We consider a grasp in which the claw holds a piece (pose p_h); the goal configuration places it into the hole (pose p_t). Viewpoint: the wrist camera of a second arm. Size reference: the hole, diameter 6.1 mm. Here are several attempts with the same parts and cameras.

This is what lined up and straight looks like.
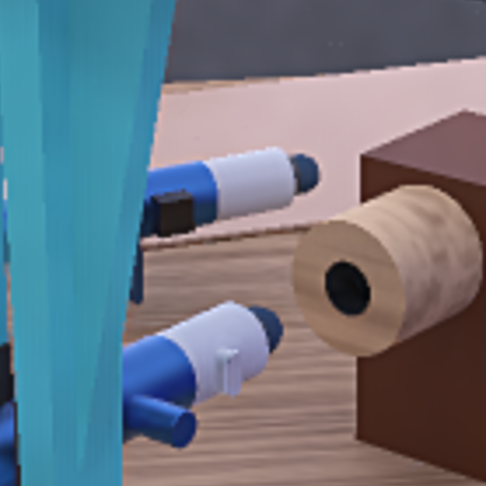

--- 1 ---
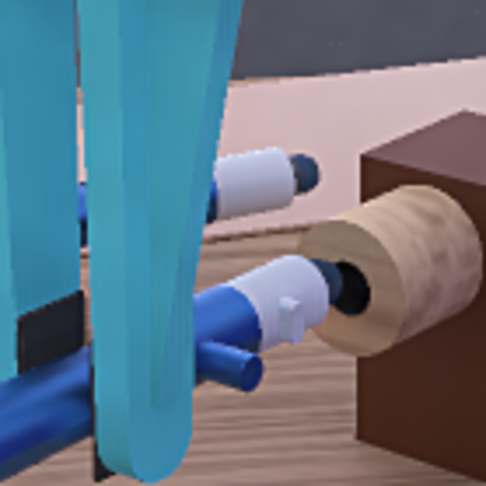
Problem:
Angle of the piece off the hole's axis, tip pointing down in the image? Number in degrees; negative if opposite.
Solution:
0.0
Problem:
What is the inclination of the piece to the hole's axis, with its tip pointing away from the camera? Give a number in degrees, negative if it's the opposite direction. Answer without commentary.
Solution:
0.0

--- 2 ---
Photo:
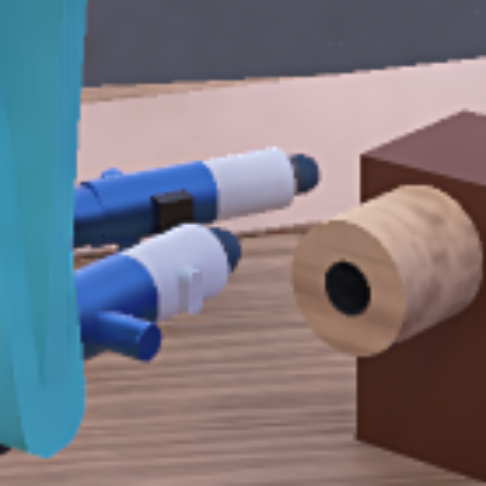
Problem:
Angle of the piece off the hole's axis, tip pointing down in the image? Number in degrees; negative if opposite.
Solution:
-1.0
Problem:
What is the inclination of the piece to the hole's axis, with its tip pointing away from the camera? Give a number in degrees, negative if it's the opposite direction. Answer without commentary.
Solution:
+1.7

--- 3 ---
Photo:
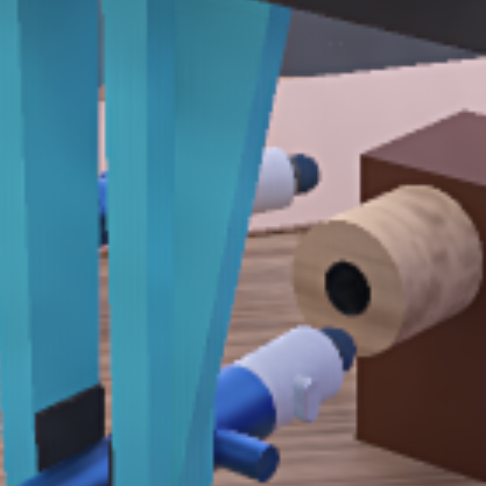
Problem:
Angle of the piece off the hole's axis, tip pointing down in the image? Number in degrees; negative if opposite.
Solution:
-3.1
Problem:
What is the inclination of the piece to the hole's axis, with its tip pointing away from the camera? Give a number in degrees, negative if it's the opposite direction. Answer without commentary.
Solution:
-1.7

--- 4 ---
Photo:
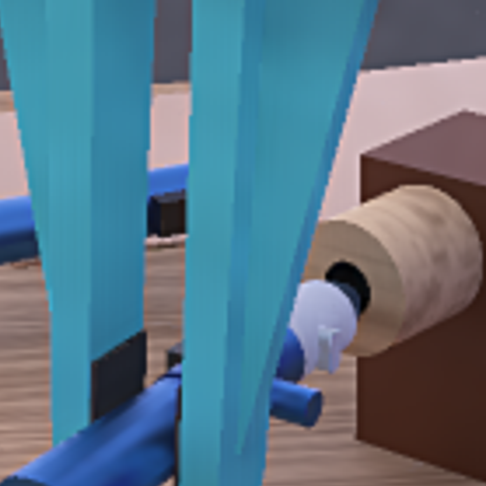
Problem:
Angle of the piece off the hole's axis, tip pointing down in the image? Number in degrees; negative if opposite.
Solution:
-5.5
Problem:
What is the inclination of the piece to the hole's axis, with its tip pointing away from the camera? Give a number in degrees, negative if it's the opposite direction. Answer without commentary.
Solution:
+7.8

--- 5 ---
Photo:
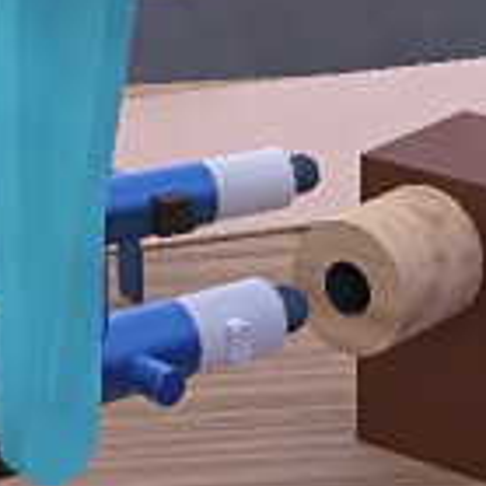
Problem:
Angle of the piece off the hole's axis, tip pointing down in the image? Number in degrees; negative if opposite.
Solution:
+7.5
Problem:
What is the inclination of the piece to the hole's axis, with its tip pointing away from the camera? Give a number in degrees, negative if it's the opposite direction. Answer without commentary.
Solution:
-7.7

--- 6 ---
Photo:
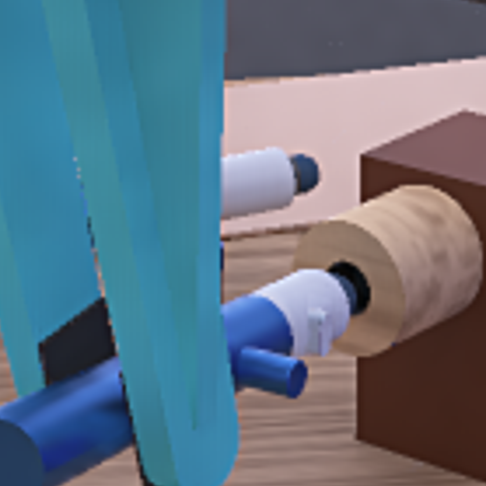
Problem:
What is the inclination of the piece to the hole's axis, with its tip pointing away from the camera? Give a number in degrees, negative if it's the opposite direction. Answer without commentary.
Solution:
+8.1

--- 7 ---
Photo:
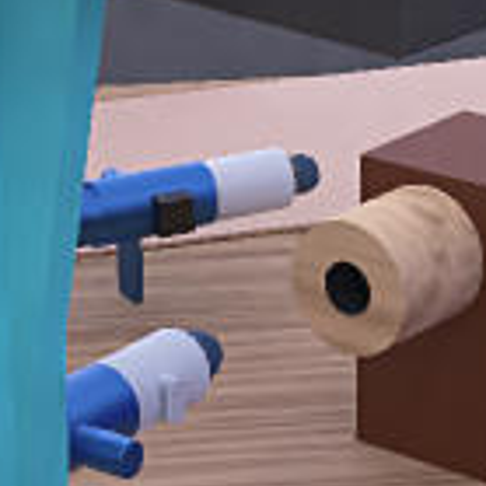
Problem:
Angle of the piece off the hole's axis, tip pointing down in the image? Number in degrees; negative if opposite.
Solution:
-1.8
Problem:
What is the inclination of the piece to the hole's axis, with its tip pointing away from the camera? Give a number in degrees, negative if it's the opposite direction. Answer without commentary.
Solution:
+2.5
